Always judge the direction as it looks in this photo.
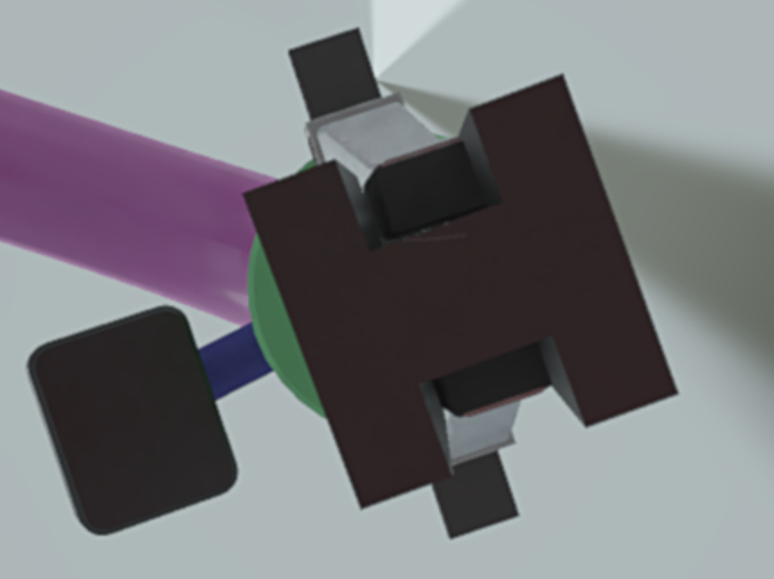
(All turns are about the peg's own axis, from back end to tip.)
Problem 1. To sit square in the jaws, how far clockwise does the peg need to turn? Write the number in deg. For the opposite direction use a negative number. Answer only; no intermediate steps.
2
